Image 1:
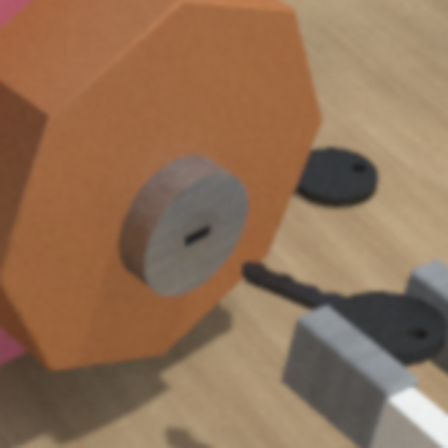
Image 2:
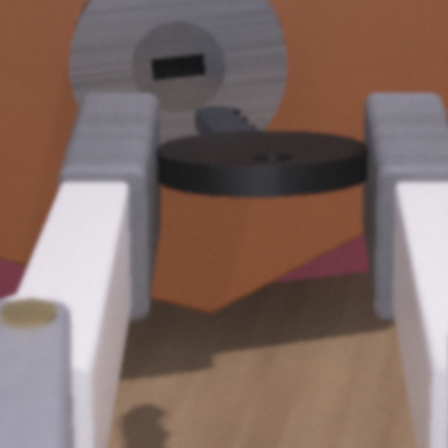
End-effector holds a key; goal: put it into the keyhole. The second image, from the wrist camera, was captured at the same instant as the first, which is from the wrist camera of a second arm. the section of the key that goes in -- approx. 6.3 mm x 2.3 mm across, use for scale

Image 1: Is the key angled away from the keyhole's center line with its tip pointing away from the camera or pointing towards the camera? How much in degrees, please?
Towards, 1 degree
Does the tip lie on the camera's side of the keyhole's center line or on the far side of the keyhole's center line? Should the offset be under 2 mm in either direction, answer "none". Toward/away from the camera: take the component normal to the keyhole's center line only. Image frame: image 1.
Far side
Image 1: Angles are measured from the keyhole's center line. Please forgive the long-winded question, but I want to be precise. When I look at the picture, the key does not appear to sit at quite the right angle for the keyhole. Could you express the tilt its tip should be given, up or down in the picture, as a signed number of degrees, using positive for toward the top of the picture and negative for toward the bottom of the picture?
+11°
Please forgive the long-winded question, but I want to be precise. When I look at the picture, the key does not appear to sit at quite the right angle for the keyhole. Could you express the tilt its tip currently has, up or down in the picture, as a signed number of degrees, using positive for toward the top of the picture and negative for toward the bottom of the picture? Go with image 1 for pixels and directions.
-11°
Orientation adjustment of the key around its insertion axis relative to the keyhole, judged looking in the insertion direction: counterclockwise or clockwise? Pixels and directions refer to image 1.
counterclockwise
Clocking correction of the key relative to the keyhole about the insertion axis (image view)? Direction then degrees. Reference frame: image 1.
CCW 6 deg
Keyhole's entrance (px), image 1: [197, 235]
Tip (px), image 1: [244, 267]
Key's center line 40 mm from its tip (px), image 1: [409, 337]
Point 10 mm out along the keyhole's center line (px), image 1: [230, 259]
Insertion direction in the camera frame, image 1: [-0.65, -0.54, 0.54]
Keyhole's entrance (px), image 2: [178, 67]
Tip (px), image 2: [216, 114]
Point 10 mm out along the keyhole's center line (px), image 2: [177, 87]
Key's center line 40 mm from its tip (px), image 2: [270, 170]
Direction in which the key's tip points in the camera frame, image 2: [-0.17, -0.15, 0.98]
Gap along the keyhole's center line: 10 mm
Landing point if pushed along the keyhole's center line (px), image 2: [215, 94]
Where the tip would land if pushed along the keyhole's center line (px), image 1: [211, 244]
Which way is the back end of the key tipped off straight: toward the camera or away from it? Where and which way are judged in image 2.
The back end is tipped toward the camera.
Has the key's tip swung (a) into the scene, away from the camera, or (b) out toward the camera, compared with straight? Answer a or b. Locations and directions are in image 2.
a
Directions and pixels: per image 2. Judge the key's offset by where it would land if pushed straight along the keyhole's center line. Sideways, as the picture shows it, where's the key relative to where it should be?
Too far right
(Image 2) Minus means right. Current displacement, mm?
-5 mm
